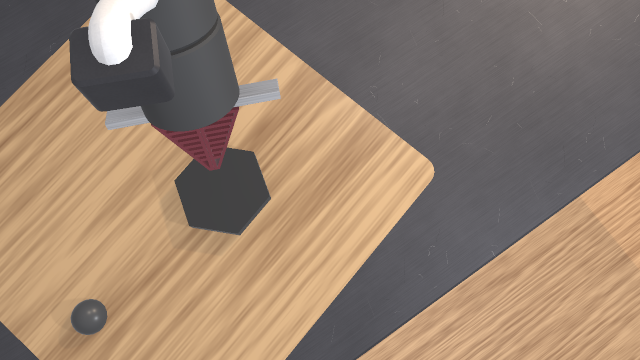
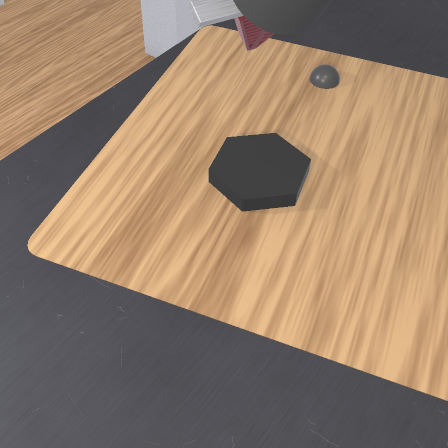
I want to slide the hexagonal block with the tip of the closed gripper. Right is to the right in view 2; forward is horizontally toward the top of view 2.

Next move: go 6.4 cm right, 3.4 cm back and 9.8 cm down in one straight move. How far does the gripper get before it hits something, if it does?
All the way
